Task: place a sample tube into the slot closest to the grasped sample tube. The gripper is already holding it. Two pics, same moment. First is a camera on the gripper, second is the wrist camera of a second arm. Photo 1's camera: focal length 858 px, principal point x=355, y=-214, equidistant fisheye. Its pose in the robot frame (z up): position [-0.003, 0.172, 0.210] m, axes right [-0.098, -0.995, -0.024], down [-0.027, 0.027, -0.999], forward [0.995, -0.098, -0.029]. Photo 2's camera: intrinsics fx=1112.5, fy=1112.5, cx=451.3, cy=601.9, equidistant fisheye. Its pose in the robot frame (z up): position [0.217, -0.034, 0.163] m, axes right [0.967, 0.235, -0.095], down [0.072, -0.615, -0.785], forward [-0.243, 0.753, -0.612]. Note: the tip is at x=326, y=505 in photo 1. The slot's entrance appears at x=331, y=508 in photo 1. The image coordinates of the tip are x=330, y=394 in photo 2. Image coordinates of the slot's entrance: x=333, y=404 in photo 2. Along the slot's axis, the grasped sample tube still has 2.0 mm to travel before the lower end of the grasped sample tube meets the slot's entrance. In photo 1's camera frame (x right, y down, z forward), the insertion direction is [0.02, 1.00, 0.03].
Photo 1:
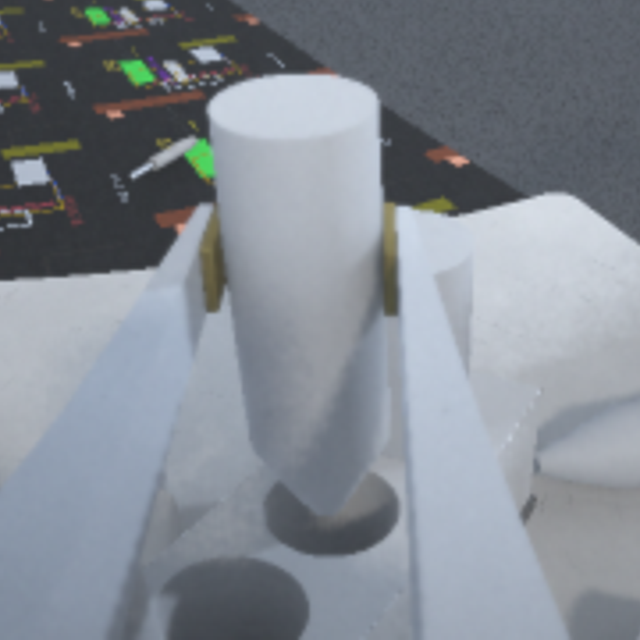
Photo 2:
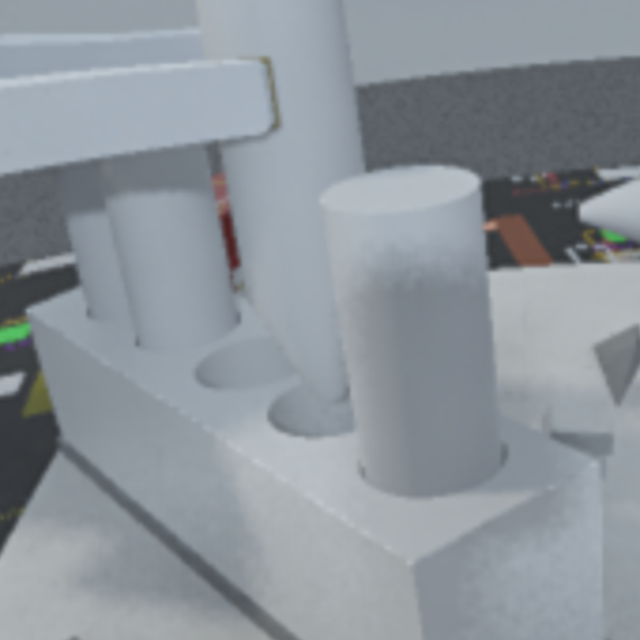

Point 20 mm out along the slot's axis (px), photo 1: x=327, y=450
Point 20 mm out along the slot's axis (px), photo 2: x=319, y=321
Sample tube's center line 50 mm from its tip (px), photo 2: x=295, y=175
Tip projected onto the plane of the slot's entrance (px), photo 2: x=331, y=402
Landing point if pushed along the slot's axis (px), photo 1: x=326, y=510
